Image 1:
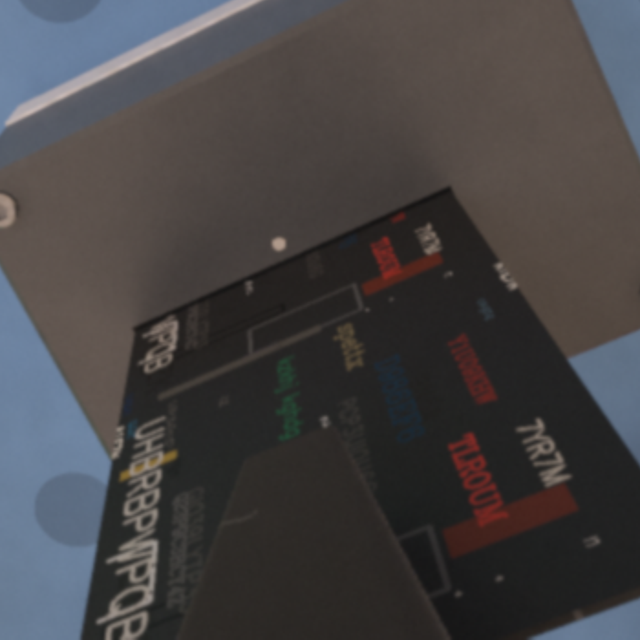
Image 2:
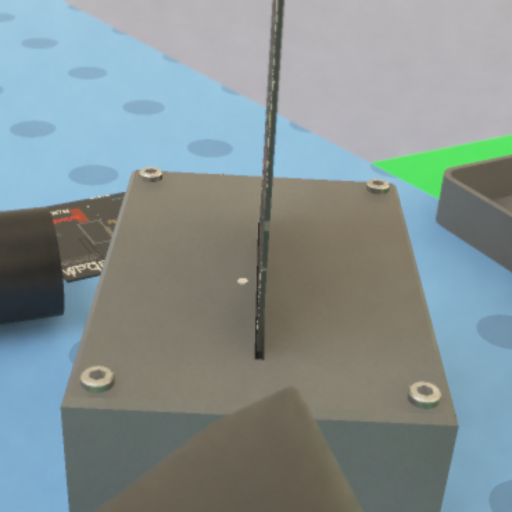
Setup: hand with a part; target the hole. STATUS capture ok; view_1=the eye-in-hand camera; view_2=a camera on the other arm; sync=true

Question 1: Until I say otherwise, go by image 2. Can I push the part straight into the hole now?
Yes. It's lined up and straight, so guide it straight in.
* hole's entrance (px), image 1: x=289, y=263
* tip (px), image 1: x=289, y=265
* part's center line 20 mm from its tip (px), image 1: x=299, y=321
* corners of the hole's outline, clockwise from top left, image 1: x=135, y=326, x=446, y=187, x=451, y=196, x=140, y=335
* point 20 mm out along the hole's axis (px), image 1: x=298, y=318
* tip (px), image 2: x=260, y=277
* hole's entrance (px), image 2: x=260, y=283
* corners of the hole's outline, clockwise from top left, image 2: x=258, y=223, x=265, y=223, x=264, y=358, x=254, y=357
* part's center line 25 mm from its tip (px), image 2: x=267, y=163
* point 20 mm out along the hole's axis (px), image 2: x=266, y=194
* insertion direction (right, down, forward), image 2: [-0.05, 0.83, 0.55]
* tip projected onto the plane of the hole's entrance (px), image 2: x=260, y=282
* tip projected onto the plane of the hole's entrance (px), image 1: x=289, y=262
